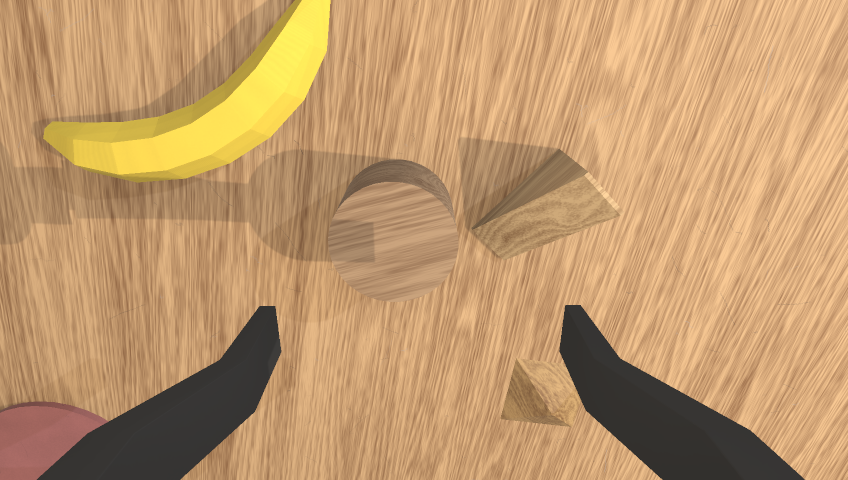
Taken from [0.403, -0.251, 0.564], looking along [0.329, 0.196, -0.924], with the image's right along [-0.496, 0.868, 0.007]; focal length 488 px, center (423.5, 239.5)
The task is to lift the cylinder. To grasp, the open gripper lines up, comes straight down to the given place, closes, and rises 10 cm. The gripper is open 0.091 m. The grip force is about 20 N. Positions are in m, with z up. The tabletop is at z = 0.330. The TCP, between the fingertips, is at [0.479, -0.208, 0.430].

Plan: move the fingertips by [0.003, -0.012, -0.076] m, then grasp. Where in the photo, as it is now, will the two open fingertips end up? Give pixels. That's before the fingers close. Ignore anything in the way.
[294, 232] and [491, 232]

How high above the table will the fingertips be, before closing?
0.024 m

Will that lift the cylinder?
Yes.
